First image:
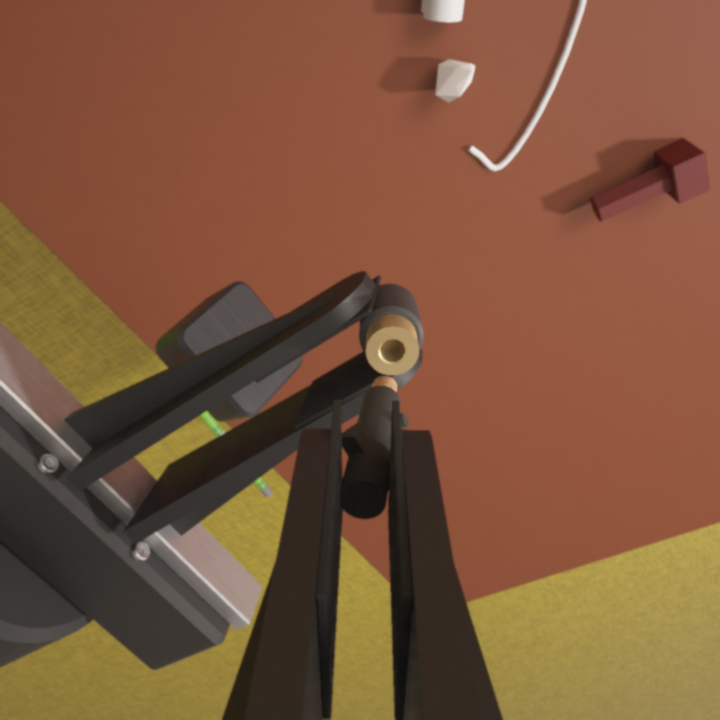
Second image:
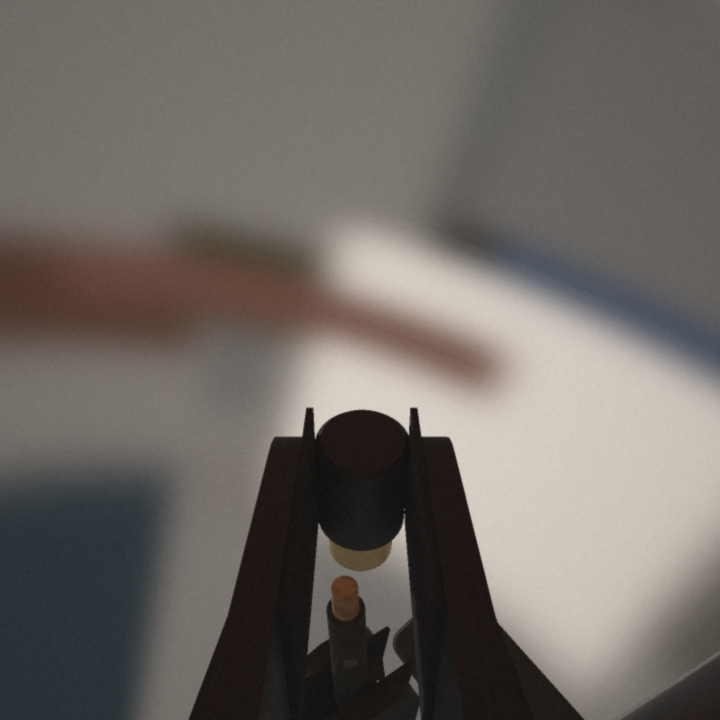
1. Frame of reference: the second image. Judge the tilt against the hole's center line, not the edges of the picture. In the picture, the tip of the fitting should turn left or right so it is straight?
right

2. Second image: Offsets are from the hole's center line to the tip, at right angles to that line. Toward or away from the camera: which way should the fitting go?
Away from the camera

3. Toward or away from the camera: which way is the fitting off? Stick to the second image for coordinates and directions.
Toward the camera

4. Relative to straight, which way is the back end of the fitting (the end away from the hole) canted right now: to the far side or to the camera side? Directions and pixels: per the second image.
Camera side

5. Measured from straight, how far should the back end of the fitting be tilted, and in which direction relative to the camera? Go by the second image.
6.3°, away from the camera

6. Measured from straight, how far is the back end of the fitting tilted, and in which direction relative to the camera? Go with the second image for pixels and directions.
6.3°, toward the camera

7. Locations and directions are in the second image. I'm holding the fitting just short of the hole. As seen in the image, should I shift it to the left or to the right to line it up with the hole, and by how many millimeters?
To the right, 2.5 mm

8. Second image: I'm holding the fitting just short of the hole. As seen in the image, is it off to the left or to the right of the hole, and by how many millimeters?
To the left, 2.5 mm
